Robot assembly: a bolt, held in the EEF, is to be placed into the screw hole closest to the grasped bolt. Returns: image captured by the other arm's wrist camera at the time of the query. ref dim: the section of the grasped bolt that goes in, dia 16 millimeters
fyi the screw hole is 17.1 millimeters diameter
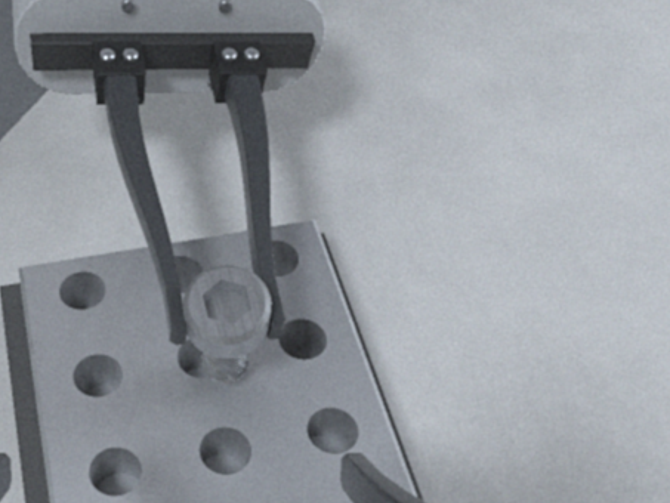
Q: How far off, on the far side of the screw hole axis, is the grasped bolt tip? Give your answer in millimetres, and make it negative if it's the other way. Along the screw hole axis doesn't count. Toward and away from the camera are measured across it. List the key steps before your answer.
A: Bottom at (225, 362), screw hole at (201, 356)
Gap along the axis ≈ 6.8 mm
Pushed straight in, it lands at (224, 372)
Its miss has a component of 14.0 px closer to the camera
Scale that way ≈ 2.49 px/mm
Offset = 14.0 / 2.49 = 5.6 mm
=> -5.6
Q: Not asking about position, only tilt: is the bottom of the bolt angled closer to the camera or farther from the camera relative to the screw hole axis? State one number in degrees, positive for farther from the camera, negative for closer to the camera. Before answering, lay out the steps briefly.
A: Bottom at (225, 362)
30 mm back along its center line: (226, 322)
If it were straight, that would be at (231, 310)
The difference has a component of 12.1 px closer to the camera
At about 2.8 px/mm, that's 12.1 / 2.8 = 4.3 mm
Its top leans asin(4.3 / 30) = 8° that way, so its bottom points farther from the camera
=> 8
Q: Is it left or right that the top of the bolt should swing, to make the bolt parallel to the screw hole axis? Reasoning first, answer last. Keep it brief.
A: Bottom at (225, 362)
30 mm back along its center line: (226, 322)
If it were straight, that would be at (231, 310)
The difference has a component of 3.7 px left
At about 3.37 px/mm, that's 3.7 / 3.37 = 1.1 mm
Its top leans asin(1.1 / 30) = 2° that way, so its bottom points right
=> right
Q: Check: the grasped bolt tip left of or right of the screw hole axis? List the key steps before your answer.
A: Bottom at (225, 362), screw hole at (201, 356)
Gap along the axis ≈ 6.8 mm
Pushed straight in, it lands at (224, 372)
Its miss has a component of 23.9 px right
Scale that way ≈ 2.89 px/mm
Offset = 23.9 / 2.89 = 8.3 mm
=> right
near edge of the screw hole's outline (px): (199, 378)
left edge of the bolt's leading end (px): (203, 361)
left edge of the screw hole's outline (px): (177, 355)
